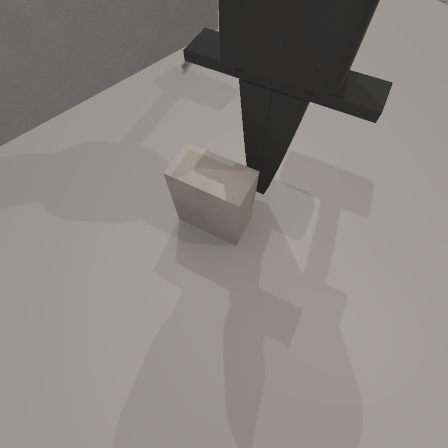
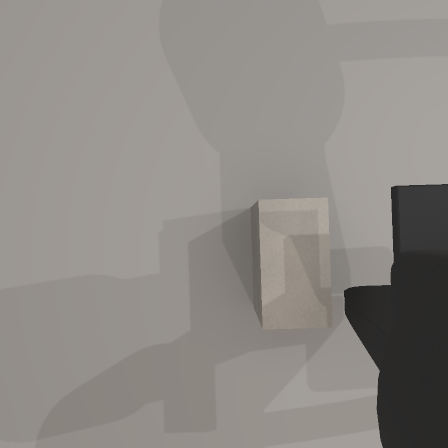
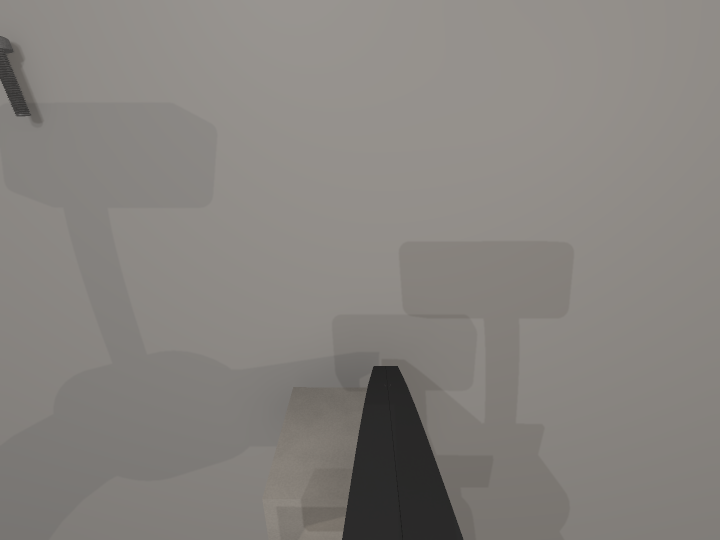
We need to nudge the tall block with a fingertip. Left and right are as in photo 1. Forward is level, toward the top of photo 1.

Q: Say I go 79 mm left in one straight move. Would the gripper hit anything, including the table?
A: Yes.
